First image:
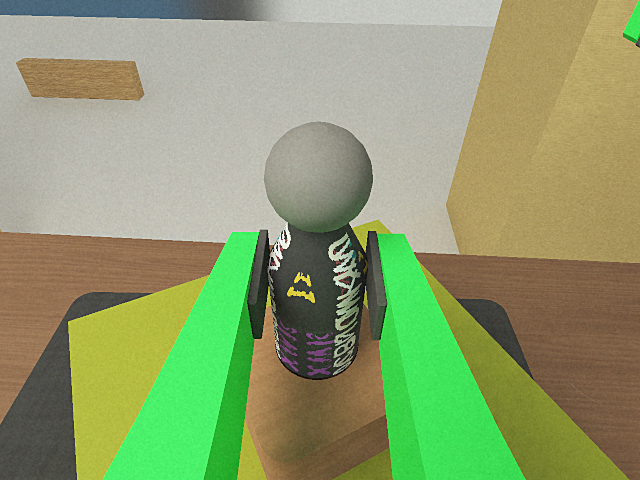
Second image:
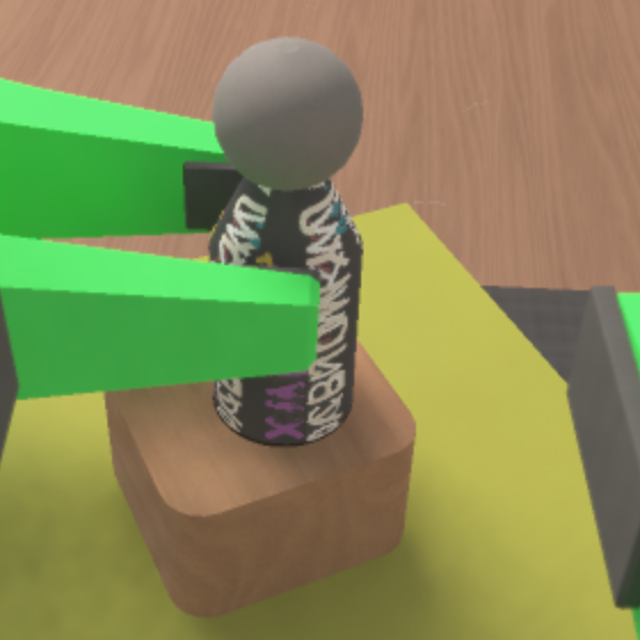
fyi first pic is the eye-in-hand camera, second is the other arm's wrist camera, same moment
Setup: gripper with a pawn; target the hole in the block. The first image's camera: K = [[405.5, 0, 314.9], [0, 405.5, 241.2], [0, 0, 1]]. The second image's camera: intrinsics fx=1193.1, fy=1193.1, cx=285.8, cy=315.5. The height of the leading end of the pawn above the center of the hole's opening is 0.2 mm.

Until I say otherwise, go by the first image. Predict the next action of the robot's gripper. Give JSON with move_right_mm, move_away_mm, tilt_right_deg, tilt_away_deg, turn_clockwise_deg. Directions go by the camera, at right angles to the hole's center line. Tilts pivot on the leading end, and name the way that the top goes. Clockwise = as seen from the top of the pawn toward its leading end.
{"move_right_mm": 0.0, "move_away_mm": -0.1, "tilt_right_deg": 0, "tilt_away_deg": 0, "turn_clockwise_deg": 0}
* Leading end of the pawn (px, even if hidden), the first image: (316,341)
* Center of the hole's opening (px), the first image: (316,341)
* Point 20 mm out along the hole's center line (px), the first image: (317,299)
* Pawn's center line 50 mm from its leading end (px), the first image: (318,211)
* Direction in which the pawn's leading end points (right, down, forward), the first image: [0.00, 0.74, 0.67]
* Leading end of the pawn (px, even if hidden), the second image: (283,394)
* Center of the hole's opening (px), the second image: (283,395)
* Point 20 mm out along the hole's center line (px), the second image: (284,312)
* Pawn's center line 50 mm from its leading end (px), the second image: (287,164)
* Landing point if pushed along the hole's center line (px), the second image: (283,395)
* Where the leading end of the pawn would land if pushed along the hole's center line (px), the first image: (316,341)
